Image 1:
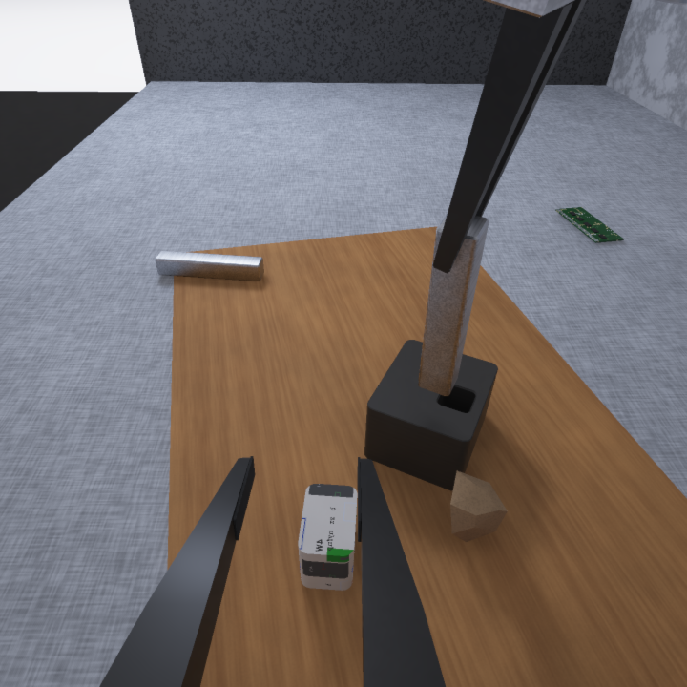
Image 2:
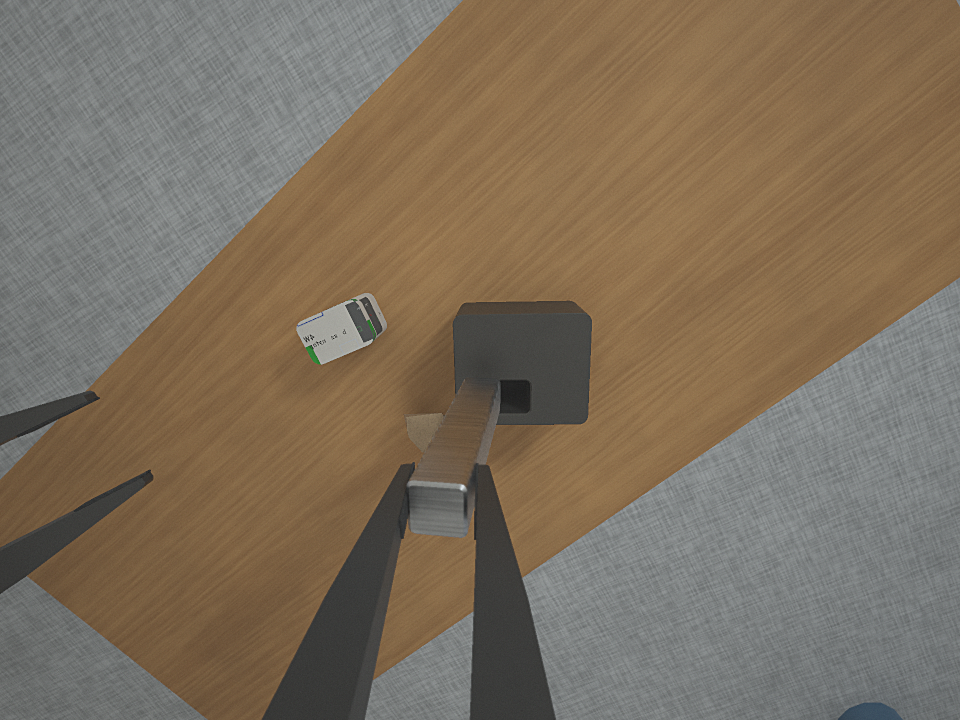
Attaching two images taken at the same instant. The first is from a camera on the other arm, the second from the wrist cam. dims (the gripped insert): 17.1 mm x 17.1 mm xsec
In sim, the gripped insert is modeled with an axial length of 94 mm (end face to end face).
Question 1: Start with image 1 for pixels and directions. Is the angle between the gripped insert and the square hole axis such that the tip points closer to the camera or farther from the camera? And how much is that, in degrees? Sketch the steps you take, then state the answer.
If it were straight, the gripped insert would be seen about 48° from end-on
It's seen about 42° from end-on
Its tail end leans 48 - 42 = 6° closer to the camera, so its tip points farther from the camera
Answer: Farther, 6°
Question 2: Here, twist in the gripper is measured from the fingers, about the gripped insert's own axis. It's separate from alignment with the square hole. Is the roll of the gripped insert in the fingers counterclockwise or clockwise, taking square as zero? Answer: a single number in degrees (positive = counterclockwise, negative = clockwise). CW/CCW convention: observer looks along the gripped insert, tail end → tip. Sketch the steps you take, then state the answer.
Across its tip, its midline runs from (424, 376) to (451, 386)
Square in the fingers, that would run from (424, 376) to (451, 386)
So it's rolled about 0°
Answer: 0
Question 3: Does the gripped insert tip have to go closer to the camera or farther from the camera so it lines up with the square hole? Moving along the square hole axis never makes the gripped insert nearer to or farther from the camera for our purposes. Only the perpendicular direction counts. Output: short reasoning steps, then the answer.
Image 1: tip at (437, 381), square hole at (457, 397)
Image 2: tip at (482, 394), square hole at (512, 397)
Let g be the gap along the axis, d the offset away from image 1's camera, and s the offset to the right in image 1
s ≈ -11.5 mm
In image 1 it looks 5.9 mm out along the axis: 0.73 g + 0.69 d + 0.02 s = 5.9
In image 2 it looks -13.9 mm across the axis (right is positive): 1.0 d + 0.08 s = -13.9
Solving: g = 20.7 mm, d = -13.0 mm
Answer: Farther
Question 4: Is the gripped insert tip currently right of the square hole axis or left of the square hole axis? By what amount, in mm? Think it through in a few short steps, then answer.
Tip at (437, 381), square hole at (457, 397)
Gap along the axis ≈ 20.7 mm
Pushed straight in, it lands at (432, 409)
Its miss has a component of 21.4 px left
Scale that way ≈ 1.86 px/mm
Offset = 21.4 / 1.86 = 11.5 mm
Answer: Left, 11.5 mm
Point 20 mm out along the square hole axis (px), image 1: (462, 370)
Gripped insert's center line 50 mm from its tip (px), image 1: (449, 308)
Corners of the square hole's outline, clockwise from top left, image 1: (446, 382), (476, 392), (468, 413), (436, 402)
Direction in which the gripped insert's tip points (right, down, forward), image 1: [0.02, 0.71, 0.70]
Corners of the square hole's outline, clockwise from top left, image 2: (494, 381), (530, 380), (530, 414), (495, 414)
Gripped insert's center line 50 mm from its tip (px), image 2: (463, 441)
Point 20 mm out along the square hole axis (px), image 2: (513, 412)
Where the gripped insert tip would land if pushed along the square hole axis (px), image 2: (483, 381)
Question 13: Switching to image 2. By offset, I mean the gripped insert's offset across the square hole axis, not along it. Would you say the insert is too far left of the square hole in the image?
Yes
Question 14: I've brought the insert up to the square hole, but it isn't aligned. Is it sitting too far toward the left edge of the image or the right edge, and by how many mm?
The left edge, 14.8 mm
